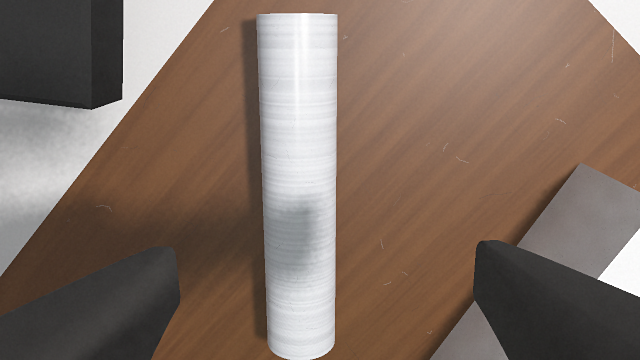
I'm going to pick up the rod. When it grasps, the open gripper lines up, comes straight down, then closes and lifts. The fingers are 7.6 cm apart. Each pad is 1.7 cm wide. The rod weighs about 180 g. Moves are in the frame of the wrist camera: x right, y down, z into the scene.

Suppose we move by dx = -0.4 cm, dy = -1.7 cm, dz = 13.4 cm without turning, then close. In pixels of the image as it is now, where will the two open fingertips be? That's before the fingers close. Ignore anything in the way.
[243, 193] and [389, 190]

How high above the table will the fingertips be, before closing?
1.6 cm

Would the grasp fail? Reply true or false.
false
